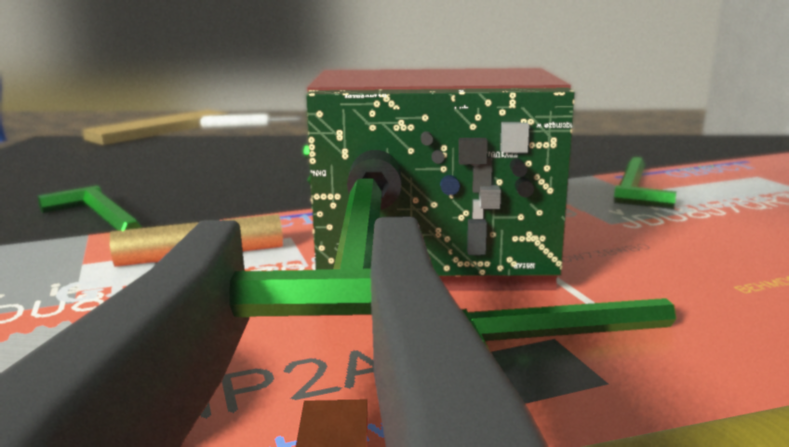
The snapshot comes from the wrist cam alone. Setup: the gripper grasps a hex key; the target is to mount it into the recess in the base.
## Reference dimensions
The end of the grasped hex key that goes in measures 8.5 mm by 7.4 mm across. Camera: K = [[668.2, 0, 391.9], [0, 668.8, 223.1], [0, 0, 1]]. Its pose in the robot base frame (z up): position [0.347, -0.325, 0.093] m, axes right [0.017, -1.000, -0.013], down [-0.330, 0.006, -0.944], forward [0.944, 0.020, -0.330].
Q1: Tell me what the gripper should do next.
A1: Shift the hex key 1.9 mm to the right. Then slide it straight in.

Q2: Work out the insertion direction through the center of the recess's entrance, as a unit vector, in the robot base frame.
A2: [1.00, 0.00, 0.00]

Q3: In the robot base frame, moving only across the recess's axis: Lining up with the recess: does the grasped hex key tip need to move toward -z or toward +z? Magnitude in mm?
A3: 0.0 mm

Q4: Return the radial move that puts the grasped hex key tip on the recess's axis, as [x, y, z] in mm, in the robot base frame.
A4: [0.0, -1.9, 0.0]

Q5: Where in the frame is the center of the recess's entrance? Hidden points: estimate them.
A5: [374, 185]

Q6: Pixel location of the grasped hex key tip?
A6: [365, 191]

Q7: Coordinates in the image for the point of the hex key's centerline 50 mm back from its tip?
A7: [355, 266]

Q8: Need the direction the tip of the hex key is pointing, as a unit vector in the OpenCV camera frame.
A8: [0.01, -0.35, 0.94]

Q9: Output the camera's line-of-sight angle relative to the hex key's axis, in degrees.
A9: 18°

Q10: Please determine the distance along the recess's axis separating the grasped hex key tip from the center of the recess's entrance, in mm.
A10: 6.1 mm

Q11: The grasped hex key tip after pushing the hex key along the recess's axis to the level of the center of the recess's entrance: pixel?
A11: [367, 185]

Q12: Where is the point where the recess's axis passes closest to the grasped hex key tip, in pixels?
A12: [373, 191]
